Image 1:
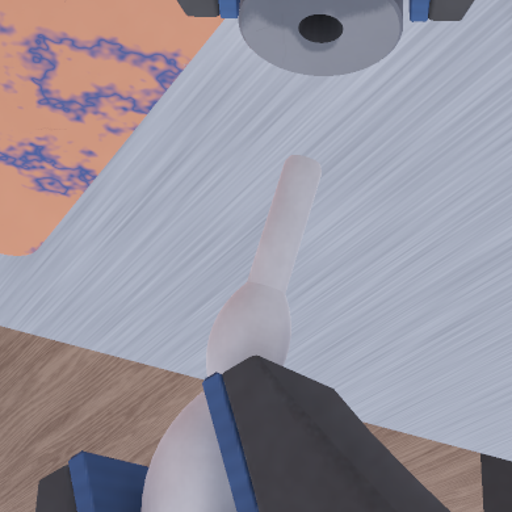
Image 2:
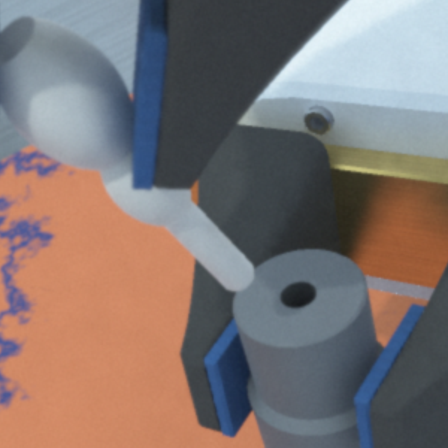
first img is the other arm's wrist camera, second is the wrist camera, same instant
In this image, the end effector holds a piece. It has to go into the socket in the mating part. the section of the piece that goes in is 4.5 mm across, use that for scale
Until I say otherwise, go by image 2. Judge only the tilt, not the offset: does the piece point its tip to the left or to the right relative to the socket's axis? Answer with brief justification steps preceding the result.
Tip at (241, 279)
30 mm back along its center line: (104, 138)
If it were straight, that would be at (187, 91)
The difference has a component of 91.7 px to the left
At about 8.94 px/mm, that's 91.7 / 8.94 = 10.3 mm
Its back end leans asin(10.3 / 30) = 20° that way, so its tip points to the right
So: right
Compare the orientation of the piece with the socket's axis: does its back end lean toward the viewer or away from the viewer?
toward
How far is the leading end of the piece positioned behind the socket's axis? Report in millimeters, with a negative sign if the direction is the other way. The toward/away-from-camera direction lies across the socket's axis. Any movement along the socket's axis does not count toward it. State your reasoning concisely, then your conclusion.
Image 2: tip at (241, 279), socket at (298, 294)
Image 1: tip at (305, 161), socket at (320, 28)
Let g be the gap along the axis, d the offset away from image 2's camera, and s the offset to the right in image 2
s ≈ -6.7 mm
In image 2 it looks 3.8 mm out along the axis: 0.71 g + 0.71 d + 0.02 s = 3.8
In image 1 it looks 15.2 mm out along the axis: 0.78 g - 0.5 d - 0.39 s = 15.2
Solving: g = 12.0 mm, d = -6.5 mm
So: -6.5
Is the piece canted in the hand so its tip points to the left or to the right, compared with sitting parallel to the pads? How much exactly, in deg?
right, 39 deg
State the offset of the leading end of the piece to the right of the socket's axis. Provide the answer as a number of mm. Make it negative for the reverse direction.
-6.7
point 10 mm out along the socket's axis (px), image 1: (317, 100)
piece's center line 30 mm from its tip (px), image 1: (226, 415)
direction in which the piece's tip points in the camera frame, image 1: [0.27, -0.92, 0.26]
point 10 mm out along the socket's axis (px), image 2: (285, 243)
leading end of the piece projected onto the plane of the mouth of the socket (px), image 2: (259, 340)
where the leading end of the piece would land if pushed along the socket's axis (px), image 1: (308, 77)
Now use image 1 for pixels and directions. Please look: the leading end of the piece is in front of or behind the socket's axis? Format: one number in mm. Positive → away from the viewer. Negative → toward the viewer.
9.3
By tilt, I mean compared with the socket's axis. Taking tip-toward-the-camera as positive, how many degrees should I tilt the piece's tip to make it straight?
-15 degrees
